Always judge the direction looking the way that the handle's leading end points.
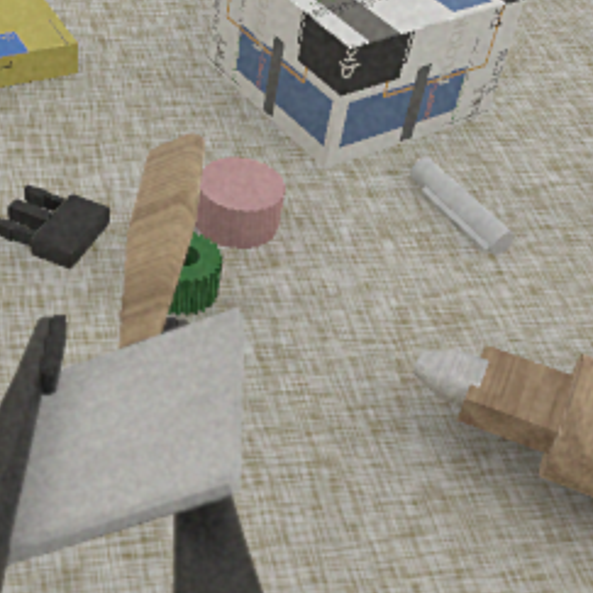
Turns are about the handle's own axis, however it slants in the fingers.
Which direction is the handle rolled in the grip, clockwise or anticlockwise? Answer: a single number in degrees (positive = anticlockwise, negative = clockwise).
24.5
